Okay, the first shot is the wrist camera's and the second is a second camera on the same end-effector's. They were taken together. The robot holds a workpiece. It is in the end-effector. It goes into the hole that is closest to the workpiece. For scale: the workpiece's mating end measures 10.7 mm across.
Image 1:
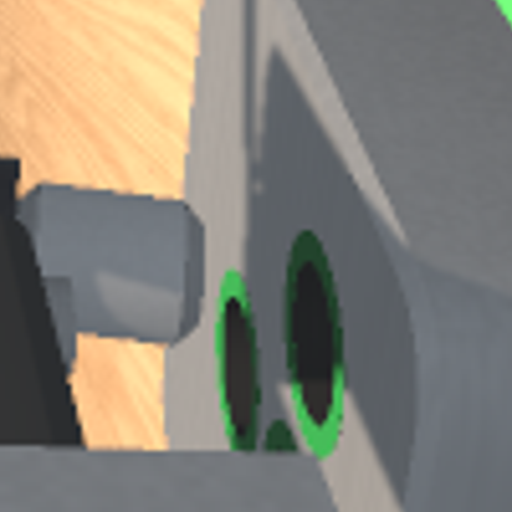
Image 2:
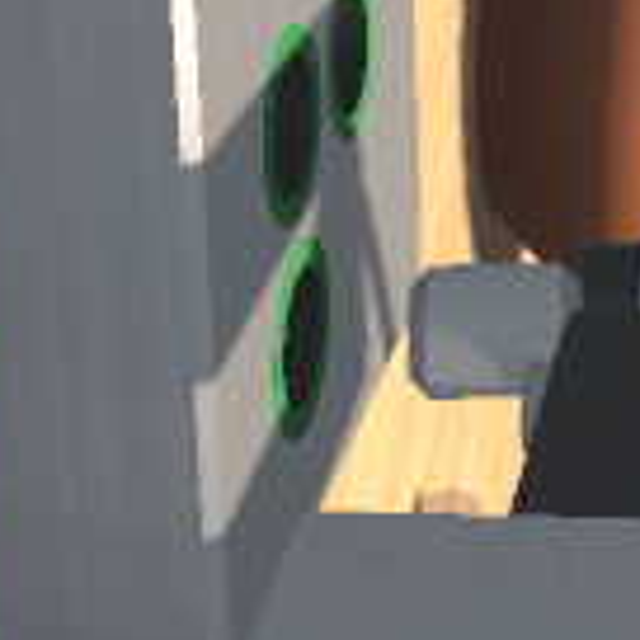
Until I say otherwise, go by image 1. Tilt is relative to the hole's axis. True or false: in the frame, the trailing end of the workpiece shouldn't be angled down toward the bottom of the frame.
False

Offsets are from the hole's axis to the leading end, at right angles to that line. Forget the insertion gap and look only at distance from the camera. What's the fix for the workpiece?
Move it toward the camera.

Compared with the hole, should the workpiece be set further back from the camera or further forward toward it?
Further forward

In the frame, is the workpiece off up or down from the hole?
up

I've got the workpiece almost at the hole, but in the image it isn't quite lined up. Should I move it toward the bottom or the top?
bottom

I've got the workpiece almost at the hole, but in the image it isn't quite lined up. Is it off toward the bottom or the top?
top

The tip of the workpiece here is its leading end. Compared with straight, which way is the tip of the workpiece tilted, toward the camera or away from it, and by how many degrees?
Toward the camera, 6°
